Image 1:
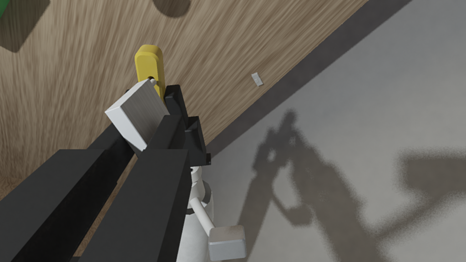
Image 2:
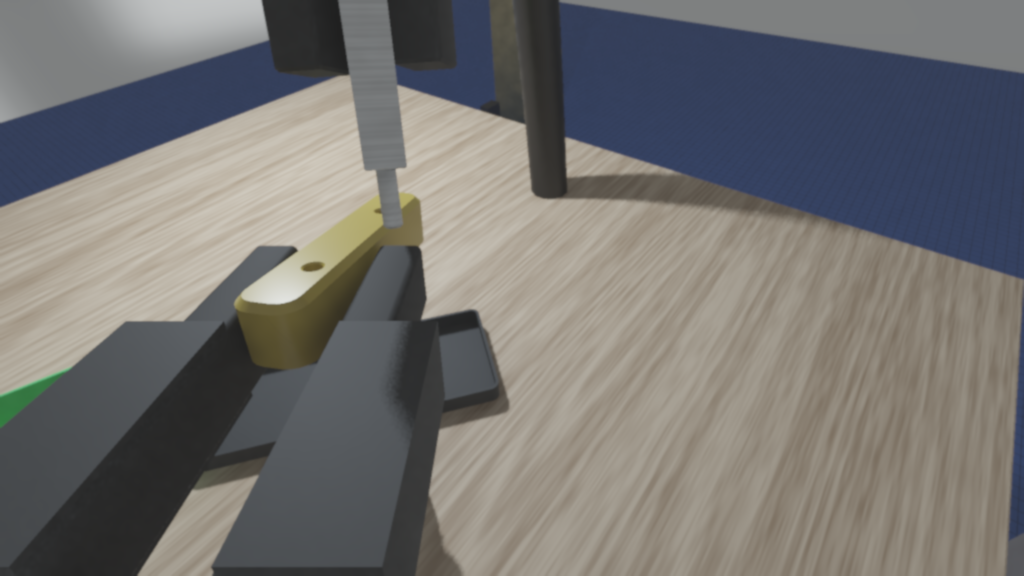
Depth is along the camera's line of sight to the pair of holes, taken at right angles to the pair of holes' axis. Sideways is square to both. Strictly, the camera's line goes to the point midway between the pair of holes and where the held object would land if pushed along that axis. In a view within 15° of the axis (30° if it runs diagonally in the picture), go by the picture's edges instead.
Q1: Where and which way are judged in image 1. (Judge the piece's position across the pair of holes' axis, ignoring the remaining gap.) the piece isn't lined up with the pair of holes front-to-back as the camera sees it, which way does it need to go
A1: back, away from the camera

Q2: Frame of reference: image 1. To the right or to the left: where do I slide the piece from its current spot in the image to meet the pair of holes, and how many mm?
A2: To the left, 11.0 mm

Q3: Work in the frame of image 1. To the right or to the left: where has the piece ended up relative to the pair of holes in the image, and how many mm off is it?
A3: To the right, 11.0 mm

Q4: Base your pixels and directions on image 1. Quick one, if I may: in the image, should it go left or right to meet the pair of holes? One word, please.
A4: left

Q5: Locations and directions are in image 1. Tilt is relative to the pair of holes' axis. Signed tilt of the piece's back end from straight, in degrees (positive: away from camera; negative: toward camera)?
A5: -7°

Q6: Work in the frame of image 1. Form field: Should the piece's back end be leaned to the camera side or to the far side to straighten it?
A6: The back end should be leaned 7° to the far side.

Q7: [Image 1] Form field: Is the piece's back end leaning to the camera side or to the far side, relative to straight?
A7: The back end leans 7° to the camera side.

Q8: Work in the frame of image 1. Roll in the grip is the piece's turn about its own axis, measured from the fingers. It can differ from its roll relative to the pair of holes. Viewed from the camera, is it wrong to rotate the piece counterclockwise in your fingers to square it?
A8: Yes

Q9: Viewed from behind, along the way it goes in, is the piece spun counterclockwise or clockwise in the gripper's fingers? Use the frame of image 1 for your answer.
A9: counterclockwise

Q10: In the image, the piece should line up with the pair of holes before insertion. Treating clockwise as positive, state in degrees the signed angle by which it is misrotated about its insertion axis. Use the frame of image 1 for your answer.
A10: -27°

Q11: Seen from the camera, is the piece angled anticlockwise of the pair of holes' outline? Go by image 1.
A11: Yes

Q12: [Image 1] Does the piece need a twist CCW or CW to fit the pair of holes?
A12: It needs a 27° twist CW.

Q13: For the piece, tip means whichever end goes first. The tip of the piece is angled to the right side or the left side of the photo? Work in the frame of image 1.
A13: It is angled to the right side.

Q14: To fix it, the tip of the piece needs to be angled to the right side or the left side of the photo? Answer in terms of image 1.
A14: It needs to be angled to the left side.
